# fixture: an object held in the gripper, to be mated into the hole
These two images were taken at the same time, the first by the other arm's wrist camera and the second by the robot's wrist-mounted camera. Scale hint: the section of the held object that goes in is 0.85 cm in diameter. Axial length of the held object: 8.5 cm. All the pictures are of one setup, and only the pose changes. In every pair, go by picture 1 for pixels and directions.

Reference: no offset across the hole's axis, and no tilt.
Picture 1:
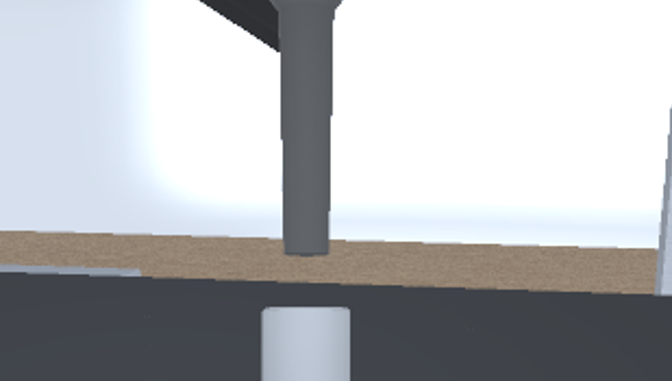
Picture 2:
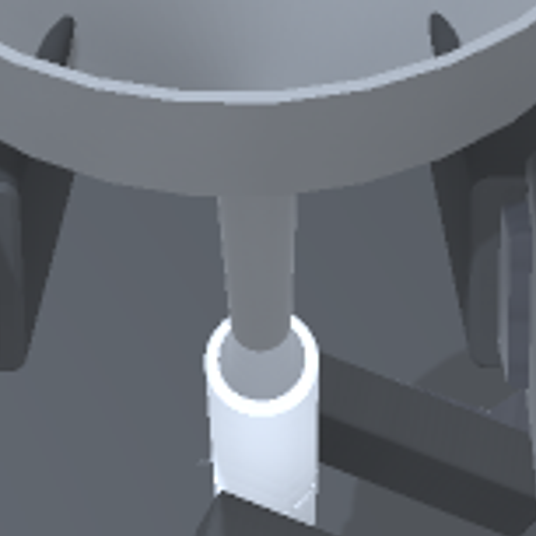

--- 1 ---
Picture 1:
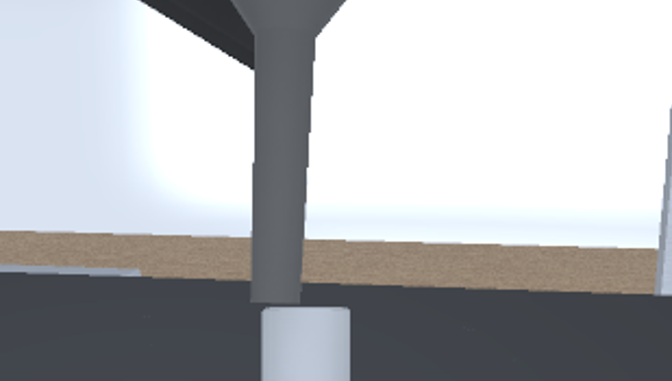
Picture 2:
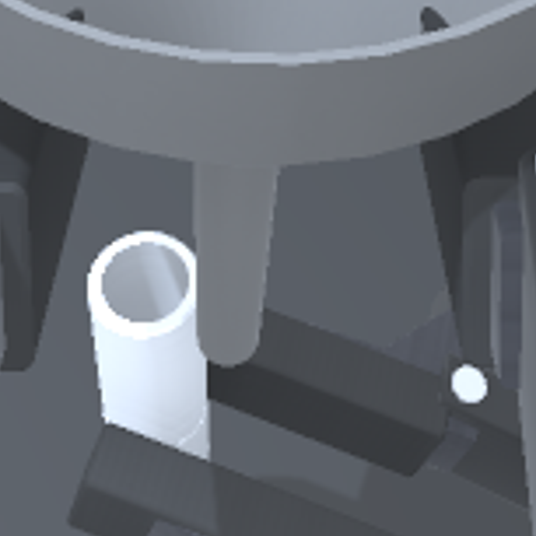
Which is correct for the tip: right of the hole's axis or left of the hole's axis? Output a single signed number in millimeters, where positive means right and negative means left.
-4.4
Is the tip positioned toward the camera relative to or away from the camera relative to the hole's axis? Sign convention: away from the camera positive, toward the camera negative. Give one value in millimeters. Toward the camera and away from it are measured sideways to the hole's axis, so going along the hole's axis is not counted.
-10.9
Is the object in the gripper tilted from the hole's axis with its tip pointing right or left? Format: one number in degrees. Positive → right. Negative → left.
-2
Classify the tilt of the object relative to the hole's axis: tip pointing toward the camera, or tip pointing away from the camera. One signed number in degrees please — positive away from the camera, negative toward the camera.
+2
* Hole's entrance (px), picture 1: [306, 308]
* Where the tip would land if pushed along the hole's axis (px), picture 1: [275, 305]

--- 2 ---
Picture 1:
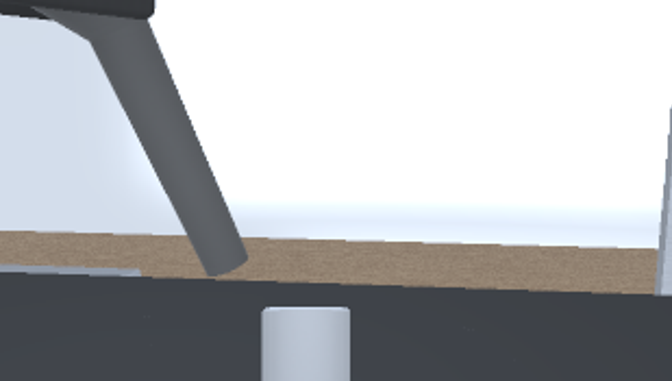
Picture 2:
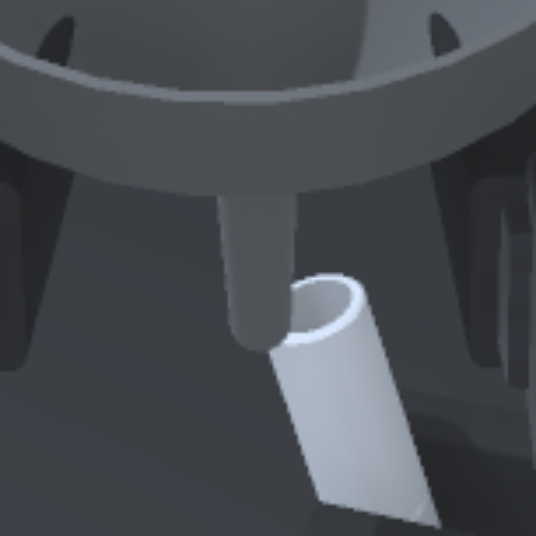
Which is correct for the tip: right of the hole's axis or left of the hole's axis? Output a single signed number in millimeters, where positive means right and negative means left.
-11.7
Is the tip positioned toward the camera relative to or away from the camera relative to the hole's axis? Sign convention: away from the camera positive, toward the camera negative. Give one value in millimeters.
+0.9
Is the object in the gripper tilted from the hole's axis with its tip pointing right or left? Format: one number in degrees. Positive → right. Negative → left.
+23
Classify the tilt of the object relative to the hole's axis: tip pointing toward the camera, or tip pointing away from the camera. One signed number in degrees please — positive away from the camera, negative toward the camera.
+24
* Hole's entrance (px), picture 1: [306, 308]
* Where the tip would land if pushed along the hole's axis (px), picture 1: [227, 308]

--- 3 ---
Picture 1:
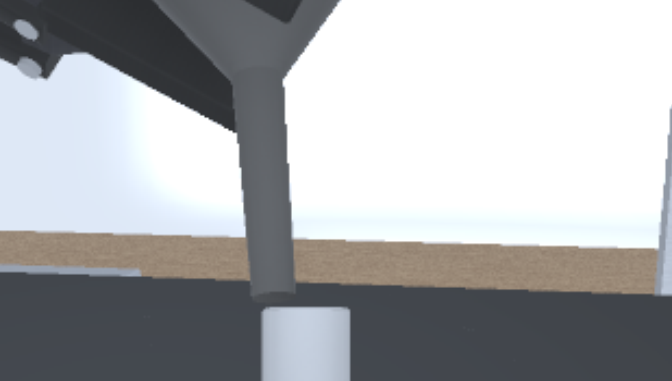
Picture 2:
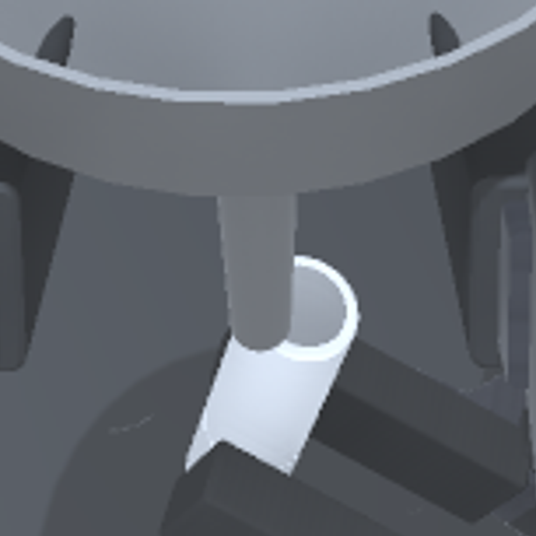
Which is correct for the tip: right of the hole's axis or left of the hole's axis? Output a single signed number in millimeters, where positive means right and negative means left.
-4.9
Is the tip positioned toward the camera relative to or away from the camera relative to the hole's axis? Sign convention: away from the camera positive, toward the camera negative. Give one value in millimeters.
+4.3
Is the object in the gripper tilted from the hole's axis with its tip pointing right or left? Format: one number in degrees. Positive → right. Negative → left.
+4
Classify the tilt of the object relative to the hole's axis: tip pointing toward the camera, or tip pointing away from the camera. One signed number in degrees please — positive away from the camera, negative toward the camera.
-12
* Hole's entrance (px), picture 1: [306, 308]
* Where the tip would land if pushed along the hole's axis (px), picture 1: [274, 309]

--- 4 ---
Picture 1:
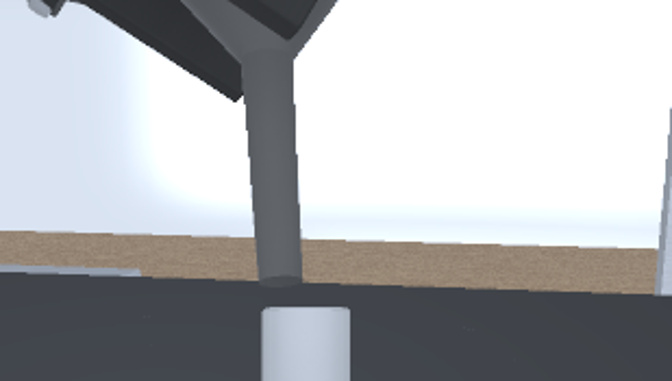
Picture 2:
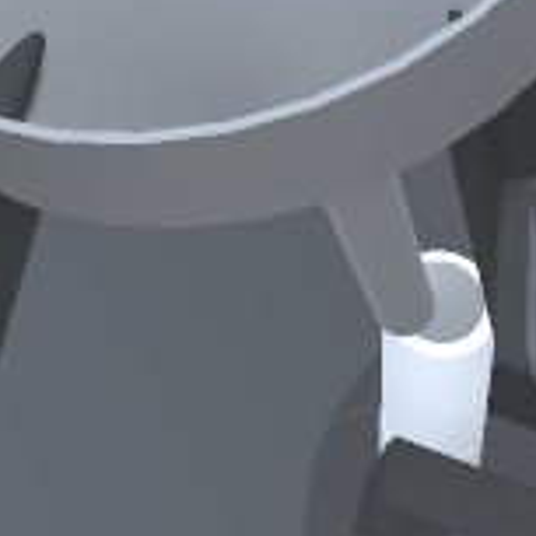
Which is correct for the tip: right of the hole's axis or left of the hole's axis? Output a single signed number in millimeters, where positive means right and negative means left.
-3.9
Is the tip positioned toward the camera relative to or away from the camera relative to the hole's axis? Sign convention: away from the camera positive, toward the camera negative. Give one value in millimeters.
+3.5
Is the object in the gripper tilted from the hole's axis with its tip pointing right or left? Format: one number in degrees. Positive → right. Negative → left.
+4
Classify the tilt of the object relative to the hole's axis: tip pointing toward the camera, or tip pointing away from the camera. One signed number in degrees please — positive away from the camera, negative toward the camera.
-11
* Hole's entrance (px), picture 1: [306, 308]
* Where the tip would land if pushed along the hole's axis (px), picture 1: [280, 309]

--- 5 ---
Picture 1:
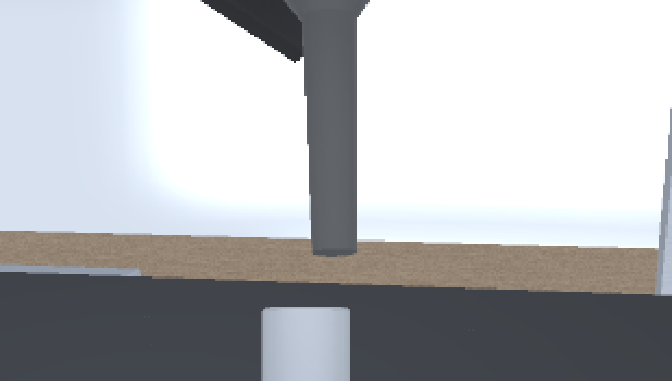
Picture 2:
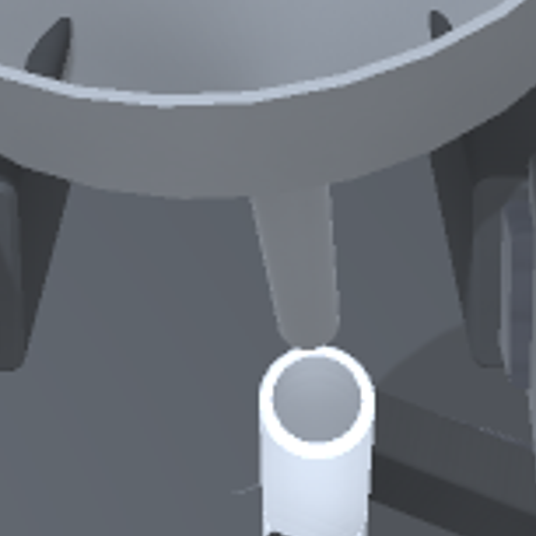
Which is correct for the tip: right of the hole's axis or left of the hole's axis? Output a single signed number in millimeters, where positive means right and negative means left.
+4.2
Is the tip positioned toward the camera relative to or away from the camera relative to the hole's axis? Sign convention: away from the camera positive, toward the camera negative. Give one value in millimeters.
+2.1
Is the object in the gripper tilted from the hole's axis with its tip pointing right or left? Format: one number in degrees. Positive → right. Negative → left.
+1
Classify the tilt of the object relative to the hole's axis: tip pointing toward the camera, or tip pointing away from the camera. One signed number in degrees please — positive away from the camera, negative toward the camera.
-4
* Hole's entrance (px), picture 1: [306, 308]
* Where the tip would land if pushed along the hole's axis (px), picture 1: [334, 308]
